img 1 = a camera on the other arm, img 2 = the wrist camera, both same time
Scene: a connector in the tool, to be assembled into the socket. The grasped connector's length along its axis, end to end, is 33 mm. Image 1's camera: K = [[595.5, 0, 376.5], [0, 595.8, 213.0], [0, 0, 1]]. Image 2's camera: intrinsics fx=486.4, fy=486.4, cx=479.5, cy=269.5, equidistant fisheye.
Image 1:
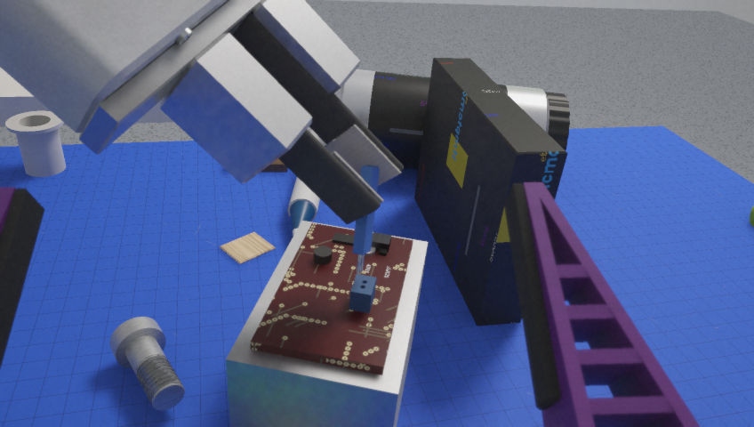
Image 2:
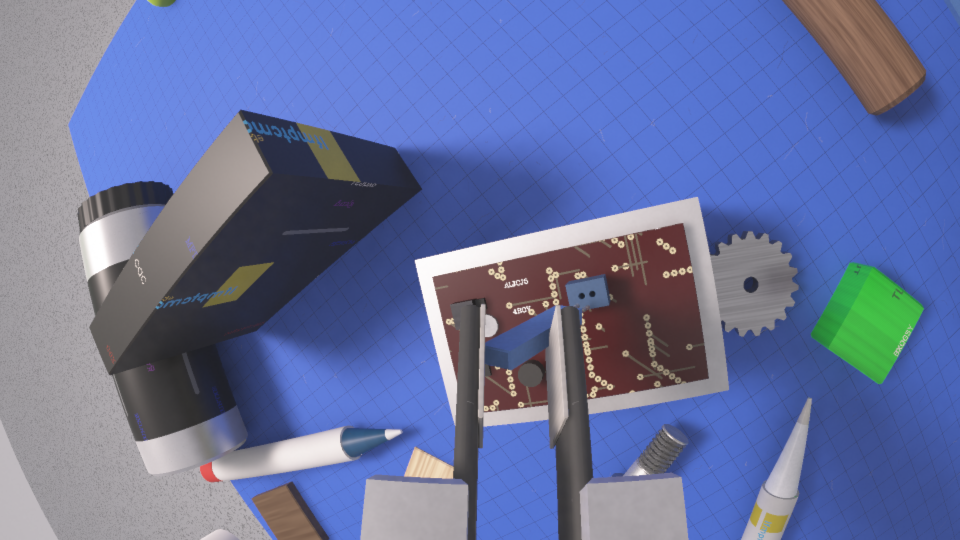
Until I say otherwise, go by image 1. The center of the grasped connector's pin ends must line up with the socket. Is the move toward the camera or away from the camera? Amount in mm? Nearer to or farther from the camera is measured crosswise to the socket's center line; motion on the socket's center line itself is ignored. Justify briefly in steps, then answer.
Tip at (359, 272), socket at (363, 284)
Gap along the axis ≈ 3.6 mm
Pushed straight in, it lands at (358, 281)
Its miss has a component of 2.6 px away from the camera
Scale that way ≈ 2.0 px/mm
Offset = 2.6 / 2.0 = 1.3 mm
So: toward, 1.3 mm
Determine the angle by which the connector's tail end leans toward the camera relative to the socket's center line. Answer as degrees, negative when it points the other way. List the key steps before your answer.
If it were straight, the connector would be seen about 53° from end-on
It's seen about 74° from end-on
Its tail end leans 74 - 53 = 21° away from the camera, so its tip points toward the camera
So: -21
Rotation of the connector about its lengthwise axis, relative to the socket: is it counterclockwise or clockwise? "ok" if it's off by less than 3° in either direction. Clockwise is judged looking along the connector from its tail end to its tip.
clockwise
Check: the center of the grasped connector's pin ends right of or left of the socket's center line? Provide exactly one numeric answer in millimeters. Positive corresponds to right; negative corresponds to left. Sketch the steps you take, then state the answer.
Tip at (359, 272), socket at (363, 284)
Gap along the axis ≈ 3.6 mm
Pushed straight in, it lands at (358, 281)
Its miss has a component of 5.2 px left
Scale that way ≈ 3.19 px/mm
Offset = 5.2 / 3.19 = 1.6 mm
So: -1.6
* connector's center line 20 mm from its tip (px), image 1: (366, 209)
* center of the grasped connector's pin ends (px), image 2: (582, 306)
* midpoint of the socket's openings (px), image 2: (587, 295)
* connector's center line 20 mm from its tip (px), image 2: (536, 334)
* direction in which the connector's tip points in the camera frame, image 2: [0.61, -0.20, 0.76]
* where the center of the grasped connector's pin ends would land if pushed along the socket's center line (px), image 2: (584, 303)
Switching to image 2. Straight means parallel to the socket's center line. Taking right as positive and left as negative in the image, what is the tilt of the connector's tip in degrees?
20°
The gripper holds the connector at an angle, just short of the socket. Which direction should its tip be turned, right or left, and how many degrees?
Left, 20 degrees
